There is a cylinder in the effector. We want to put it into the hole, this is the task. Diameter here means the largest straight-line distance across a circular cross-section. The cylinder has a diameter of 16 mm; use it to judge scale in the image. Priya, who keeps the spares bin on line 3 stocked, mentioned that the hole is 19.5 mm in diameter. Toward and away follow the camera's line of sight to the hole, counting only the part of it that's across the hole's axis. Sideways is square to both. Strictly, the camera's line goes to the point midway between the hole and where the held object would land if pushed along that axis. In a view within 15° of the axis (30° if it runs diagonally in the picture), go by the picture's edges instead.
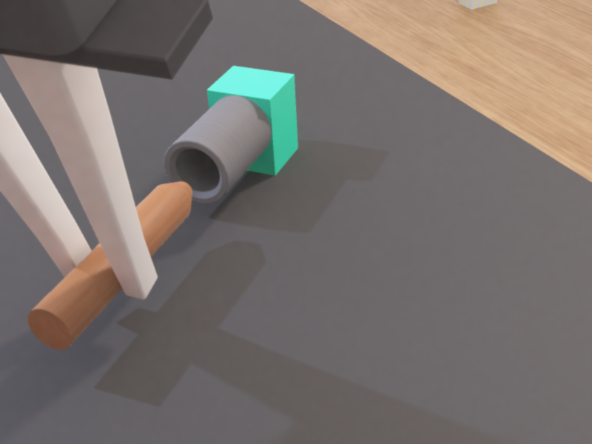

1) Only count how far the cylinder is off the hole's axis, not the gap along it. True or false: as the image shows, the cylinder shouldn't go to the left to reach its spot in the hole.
False
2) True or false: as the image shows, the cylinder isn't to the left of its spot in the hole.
True
